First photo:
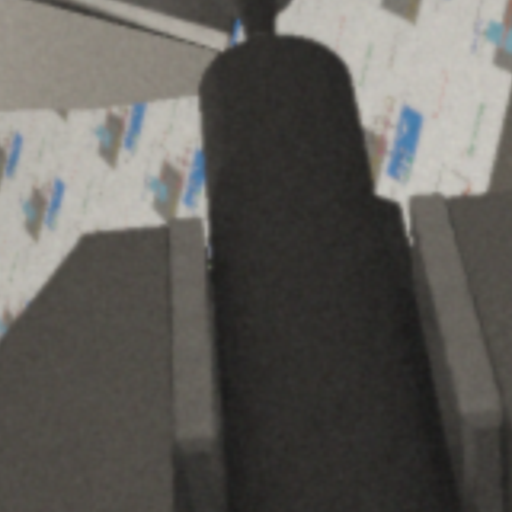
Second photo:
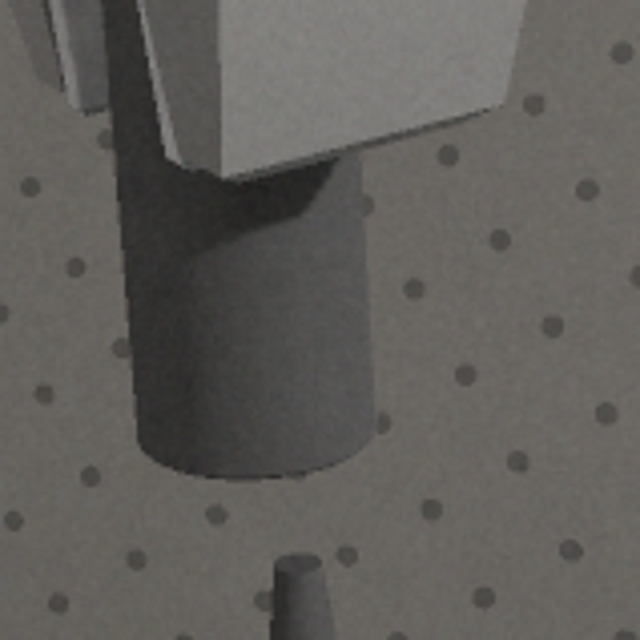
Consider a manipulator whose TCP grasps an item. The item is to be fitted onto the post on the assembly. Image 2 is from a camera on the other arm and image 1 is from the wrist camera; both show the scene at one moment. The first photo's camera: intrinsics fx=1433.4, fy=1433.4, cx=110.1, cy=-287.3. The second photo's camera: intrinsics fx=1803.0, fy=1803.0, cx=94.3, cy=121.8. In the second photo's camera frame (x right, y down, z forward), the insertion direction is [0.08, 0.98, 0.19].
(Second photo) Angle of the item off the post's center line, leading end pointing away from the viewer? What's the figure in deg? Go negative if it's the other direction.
0

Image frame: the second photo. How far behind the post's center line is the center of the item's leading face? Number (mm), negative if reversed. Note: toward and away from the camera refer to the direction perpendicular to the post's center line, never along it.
0.0
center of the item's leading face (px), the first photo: (275, 89)
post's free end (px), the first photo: (261, 43)
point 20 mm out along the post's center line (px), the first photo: (287, 244)
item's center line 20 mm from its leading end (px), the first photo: (306, 314)
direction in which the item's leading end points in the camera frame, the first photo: [0.00, -0.49, 0.87]
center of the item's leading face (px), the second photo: (256, 436)
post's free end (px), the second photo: (298, 563)
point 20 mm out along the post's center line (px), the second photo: (272, 177)
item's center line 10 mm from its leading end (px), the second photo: (242, 241)
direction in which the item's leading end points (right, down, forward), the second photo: [0.08, 0.98, 0.19]
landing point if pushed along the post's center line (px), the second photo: (265, 564)
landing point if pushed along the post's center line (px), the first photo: (266, 27)

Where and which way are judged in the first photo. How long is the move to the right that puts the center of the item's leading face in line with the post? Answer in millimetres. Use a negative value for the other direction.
-0.6

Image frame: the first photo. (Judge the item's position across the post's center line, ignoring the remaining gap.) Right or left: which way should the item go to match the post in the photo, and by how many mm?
Left, 0.6 mm
